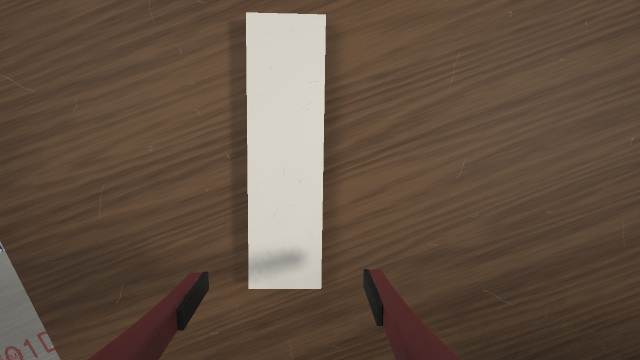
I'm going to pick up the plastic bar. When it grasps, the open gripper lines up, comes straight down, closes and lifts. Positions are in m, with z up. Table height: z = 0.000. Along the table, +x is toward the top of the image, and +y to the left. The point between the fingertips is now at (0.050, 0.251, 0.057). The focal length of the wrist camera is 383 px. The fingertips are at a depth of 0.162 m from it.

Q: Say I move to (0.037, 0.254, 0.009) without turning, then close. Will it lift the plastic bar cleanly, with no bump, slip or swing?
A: Yes

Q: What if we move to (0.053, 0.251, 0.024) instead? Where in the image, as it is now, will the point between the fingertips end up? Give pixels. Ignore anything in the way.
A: (290, 248)

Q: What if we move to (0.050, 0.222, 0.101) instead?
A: (370, 333)
